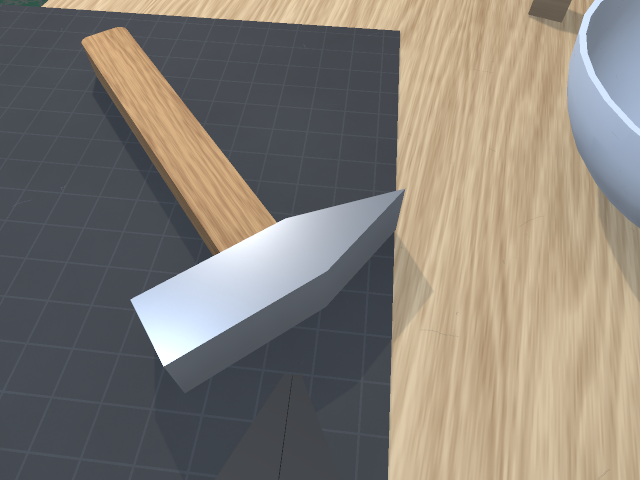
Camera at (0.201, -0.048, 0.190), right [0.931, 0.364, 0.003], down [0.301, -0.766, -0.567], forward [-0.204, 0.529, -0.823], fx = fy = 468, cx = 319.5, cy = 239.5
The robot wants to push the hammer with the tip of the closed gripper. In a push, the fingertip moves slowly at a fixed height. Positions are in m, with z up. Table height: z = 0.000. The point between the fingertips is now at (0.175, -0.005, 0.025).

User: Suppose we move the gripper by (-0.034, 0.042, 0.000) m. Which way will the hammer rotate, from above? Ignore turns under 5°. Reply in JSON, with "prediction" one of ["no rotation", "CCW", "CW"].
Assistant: {"prediction": "no rotation"}

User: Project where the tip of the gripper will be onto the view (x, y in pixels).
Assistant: (258, 266)

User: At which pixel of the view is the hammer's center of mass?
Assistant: (255, 268)

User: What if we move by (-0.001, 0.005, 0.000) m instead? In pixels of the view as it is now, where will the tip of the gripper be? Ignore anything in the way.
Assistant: (296, 378)

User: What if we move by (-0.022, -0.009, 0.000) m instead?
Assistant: (225, 393)

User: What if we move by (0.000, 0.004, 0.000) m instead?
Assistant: (297, 382)
